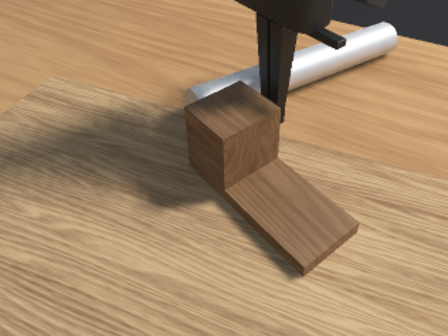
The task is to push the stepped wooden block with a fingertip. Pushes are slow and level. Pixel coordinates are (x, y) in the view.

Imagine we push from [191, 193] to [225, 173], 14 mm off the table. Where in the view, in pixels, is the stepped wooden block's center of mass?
[244, 153]

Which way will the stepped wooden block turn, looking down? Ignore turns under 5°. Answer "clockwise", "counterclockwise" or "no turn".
no turn
